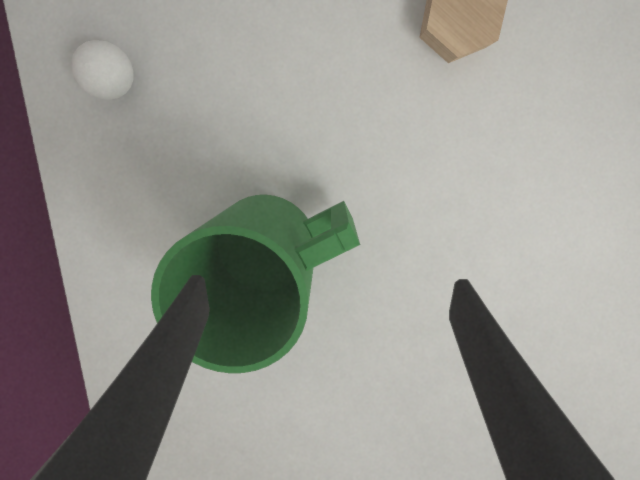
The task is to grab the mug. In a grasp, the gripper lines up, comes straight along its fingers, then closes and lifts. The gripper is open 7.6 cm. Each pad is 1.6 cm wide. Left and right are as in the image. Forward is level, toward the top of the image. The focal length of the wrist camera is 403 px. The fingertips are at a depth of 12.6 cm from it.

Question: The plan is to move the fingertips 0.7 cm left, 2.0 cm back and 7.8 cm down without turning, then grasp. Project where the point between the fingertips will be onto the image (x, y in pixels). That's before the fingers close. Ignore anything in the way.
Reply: (315, 274)

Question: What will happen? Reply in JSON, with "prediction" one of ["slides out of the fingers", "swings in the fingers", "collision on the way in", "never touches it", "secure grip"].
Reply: {"prediction": "secure grip"}
